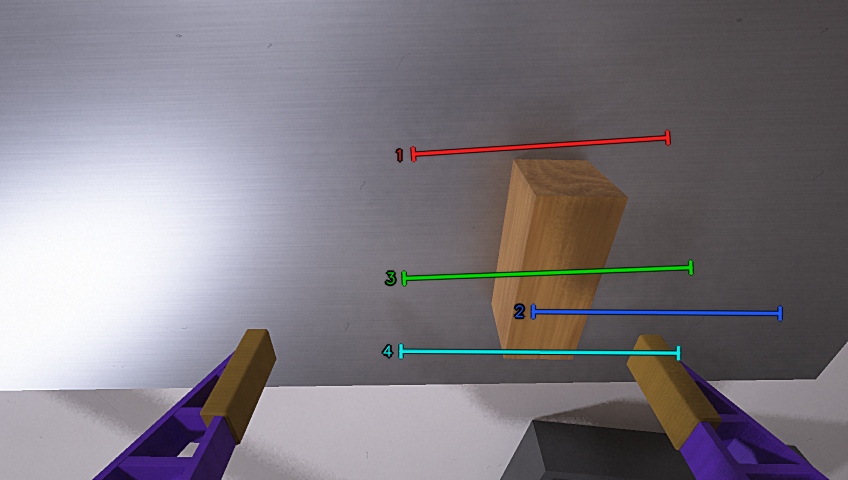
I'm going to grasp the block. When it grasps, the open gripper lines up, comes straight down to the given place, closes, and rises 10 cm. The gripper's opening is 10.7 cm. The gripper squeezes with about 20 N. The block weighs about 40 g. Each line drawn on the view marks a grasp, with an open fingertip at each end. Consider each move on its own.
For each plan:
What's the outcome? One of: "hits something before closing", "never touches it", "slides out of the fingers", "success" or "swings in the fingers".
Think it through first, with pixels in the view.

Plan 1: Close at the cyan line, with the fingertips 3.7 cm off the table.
Open fingertips: [401, 351] and [678, 353]
Way in: clear.
Between the pads: nothing. They close 0.4 cm short of it.
Answer: never touches it

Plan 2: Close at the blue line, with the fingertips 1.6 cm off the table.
Open fingertips: [533, 311] and [780, 313]
Way in: a finger hits the block at [544, 329].
Answer: hits something before closing
